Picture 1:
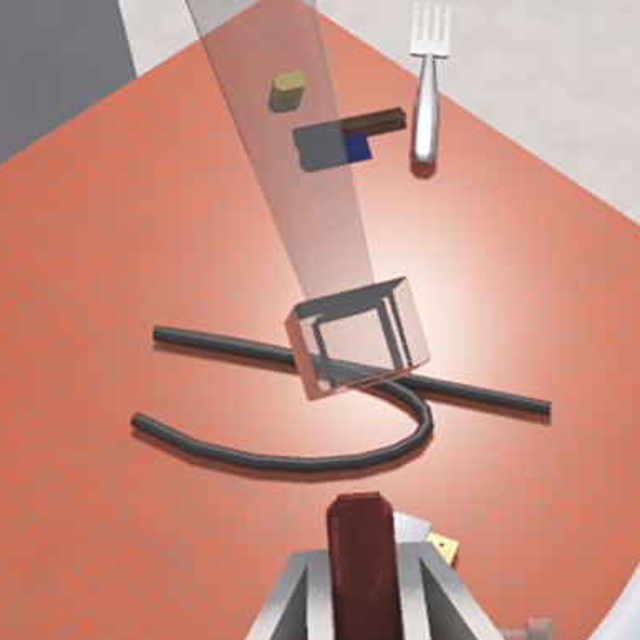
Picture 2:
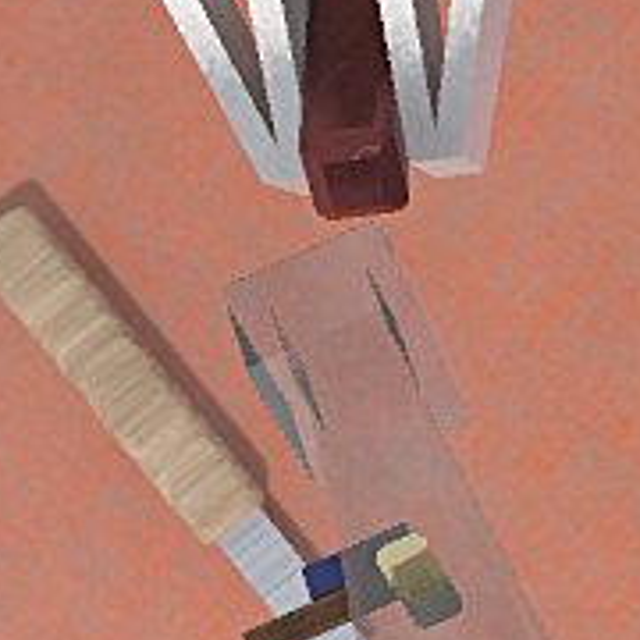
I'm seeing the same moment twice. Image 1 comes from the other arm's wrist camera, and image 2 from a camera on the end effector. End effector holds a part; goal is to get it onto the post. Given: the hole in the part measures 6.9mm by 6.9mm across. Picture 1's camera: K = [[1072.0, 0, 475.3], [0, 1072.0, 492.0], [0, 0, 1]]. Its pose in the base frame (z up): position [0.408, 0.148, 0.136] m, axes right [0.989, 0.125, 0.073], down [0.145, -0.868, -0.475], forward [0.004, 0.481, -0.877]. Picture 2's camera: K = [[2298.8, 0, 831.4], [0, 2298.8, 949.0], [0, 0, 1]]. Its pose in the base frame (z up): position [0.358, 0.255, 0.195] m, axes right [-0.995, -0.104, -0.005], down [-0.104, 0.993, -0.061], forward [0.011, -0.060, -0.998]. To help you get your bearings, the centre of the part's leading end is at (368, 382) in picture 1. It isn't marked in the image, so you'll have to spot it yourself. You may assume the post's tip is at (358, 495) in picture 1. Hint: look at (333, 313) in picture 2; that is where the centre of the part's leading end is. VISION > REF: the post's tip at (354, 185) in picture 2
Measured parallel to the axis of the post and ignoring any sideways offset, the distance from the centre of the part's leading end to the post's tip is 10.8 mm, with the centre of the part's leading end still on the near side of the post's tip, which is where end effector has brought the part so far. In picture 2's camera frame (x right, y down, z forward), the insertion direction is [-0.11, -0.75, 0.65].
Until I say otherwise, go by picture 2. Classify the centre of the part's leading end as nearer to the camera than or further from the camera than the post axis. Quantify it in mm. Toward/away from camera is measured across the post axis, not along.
Further, 3.0 mm
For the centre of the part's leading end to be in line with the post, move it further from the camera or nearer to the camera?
Nearer
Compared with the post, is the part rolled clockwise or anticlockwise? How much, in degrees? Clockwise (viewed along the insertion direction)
Anticlockwise, 11°
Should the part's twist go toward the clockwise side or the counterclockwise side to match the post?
clockwise
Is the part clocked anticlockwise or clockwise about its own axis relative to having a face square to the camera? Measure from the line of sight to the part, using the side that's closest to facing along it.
Anticlockwise
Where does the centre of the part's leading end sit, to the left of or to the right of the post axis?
Left
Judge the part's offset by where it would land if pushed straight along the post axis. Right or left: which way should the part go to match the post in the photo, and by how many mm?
Right, 1.0 mm
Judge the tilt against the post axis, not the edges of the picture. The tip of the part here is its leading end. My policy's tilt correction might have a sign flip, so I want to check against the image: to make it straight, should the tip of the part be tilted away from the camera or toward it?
The tip should be tilted away from the camera.
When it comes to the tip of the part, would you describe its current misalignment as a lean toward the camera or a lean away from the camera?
Toward
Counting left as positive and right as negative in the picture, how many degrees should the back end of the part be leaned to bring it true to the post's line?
14°
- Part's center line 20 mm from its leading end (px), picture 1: (308, 186)
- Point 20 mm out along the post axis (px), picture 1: (342, 288)
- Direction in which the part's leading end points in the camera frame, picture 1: [0.29, 0.96, 0.06]
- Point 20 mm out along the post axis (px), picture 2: (347, 357)
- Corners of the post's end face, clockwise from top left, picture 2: (317, 162), (376, 154), (390, 207), (331, 215)
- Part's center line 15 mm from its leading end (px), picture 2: (386, 464)
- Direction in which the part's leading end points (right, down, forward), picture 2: [-0.34, -0.77, 0.53]
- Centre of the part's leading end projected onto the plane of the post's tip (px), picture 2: (337, 223)
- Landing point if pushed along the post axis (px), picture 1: (376, 490)
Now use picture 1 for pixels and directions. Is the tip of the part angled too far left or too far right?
Too far right
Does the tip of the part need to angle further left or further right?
Further left
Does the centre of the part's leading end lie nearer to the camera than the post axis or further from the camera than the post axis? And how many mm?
Further, 2.7 mm
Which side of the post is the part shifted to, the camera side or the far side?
The far side, 2.7 mm.
